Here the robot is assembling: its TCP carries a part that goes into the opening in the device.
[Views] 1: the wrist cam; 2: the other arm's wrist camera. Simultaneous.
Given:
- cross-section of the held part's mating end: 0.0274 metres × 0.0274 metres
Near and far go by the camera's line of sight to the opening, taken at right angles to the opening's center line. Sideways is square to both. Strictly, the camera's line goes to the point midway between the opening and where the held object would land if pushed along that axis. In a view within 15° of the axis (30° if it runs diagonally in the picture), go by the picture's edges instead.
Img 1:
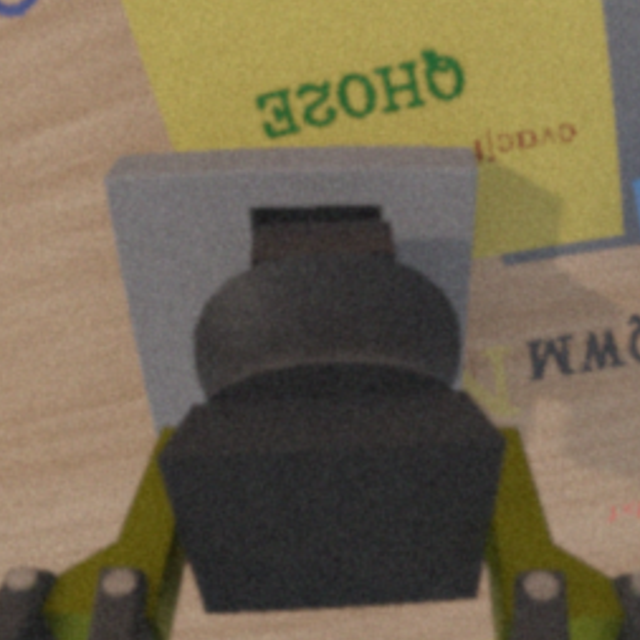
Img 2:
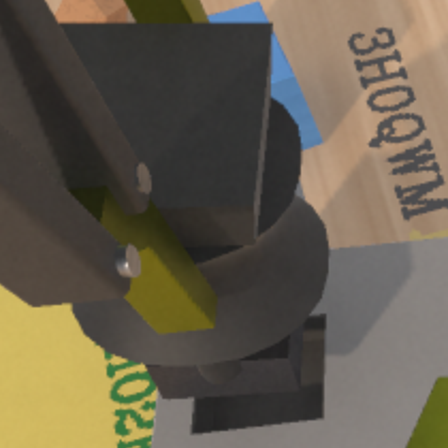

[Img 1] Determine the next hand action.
Tilt the part's rear end 5° left and 5° towards the camera, pivoting on its tip. Move the part 1.5 mm left and 2.2 mm away from the camera. Then guide it straight in.
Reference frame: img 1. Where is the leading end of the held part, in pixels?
[324, 275]
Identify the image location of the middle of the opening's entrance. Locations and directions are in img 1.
[318, 264]
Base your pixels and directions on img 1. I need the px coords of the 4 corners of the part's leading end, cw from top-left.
[257, 226], [386, 219], [385, 320], [267, 326]
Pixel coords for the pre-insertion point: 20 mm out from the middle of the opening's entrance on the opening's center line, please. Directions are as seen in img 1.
[312, 311]
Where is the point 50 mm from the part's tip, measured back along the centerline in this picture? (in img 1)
[332, 450]
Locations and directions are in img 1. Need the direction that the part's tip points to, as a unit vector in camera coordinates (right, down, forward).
[-0.08, -0.72, 0.69]
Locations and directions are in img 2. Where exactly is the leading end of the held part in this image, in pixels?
[239, 347]
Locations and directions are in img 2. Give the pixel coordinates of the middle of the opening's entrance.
[260, 372]
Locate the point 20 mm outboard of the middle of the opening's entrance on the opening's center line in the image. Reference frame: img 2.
[228, 324]
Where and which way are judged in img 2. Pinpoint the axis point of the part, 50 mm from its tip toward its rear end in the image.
[170, 185]
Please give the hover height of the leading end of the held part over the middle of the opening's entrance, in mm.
8.4 mm
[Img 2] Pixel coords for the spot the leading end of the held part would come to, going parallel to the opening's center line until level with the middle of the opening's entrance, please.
[252, 366]
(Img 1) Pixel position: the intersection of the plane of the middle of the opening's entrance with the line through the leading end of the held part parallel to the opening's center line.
[326, 256]
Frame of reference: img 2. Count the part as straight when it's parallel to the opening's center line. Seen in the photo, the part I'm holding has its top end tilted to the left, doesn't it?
No
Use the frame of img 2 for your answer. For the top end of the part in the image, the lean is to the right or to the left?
right
